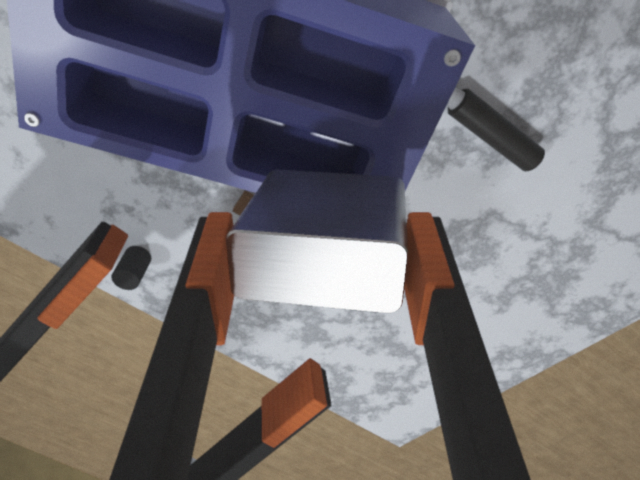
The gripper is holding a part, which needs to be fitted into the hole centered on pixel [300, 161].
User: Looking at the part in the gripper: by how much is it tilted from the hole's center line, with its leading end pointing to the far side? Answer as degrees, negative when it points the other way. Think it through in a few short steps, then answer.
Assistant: If it were straight, the part would be seen about 33° from end-on
It's seen about 24° from end-on
Its back end leans 33 - 24 = 9° to the near side, so its leading end points to the far side
Answer: 9
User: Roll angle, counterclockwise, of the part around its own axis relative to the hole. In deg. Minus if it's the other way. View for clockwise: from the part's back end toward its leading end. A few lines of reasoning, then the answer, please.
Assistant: Across its leading end, its midline runs from (269, 197) to (401, 206)
Matched to the hole, that would run from (271, 179) to (396, 223)
So it's rolled about 17° counterclockwise
Answer: 17
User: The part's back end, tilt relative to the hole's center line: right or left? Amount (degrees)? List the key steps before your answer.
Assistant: Leading end at (334, 201)
30 mm back along its center line: (323, 240)
If it were straight, that would be at (332, 254)
The difference has a component of 10.8 px left
At about 3.26 px/mm, that's 10.8 / 3.26 = 3.3 mm
Its back end leans asin(3.3 / 30) = 6° that way, so its leading end points right
Answer: left, 6°
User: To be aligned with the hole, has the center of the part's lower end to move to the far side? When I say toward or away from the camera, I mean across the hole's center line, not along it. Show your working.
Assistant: Leading end at (334, 201), hole at (300, 161)
Gap along the axis ≈ 13.5 mm
Pushed straight in, it lands at (334, 182)
Its miss has a component of 18.5 px to the far side
Scale that way ≈ 2.34 px/mm
Offset = 18.5 / 2.34 = 7.9 mm
Answer: no
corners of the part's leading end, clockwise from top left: (268, 170), (404, 178), (398, 233), (270, 223)
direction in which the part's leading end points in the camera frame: [0.14, -0.46, 0.88]
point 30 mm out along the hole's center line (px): (293, 205)
